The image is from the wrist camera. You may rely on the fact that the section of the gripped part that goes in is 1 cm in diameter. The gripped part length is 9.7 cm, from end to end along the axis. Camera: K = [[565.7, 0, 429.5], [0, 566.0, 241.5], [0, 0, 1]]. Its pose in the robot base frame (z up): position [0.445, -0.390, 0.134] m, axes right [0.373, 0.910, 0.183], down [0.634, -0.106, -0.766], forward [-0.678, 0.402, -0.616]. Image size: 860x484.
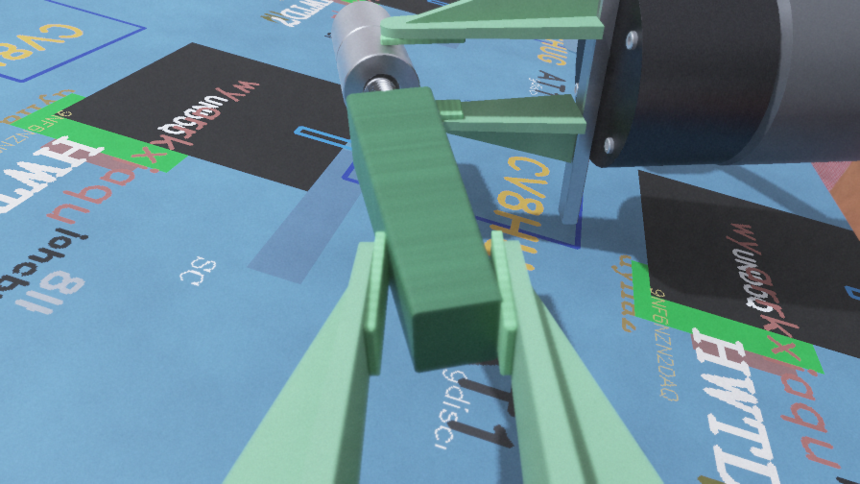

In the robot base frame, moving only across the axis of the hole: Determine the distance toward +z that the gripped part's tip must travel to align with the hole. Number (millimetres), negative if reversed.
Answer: -2.7
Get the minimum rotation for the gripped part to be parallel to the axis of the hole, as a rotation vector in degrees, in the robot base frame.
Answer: [0, 0, 0]
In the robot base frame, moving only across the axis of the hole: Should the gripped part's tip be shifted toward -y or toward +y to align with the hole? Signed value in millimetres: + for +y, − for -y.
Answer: +1.9
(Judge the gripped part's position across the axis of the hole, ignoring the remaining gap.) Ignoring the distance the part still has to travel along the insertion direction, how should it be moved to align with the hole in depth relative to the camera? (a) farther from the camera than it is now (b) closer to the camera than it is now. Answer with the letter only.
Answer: a
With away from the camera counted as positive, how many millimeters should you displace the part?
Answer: 3.2 mm
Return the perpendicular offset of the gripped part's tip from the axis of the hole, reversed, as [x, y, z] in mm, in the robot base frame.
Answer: [0.4, 1.9, -2.7]
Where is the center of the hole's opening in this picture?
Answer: (382, 92)
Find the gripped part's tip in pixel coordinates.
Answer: (380, 92)
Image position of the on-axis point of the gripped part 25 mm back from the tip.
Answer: (392, 133)
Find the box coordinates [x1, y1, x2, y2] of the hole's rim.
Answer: [363, 74, 400, 109]
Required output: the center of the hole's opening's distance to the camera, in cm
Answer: 18.3 cm
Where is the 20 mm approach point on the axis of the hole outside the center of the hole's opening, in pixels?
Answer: (391, 122)
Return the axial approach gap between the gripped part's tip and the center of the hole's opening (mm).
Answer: 6.8
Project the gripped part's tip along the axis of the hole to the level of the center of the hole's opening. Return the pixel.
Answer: (377, 83)
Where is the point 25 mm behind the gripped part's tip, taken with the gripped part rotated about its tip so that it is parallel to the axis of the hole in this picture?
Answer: (392, 133)
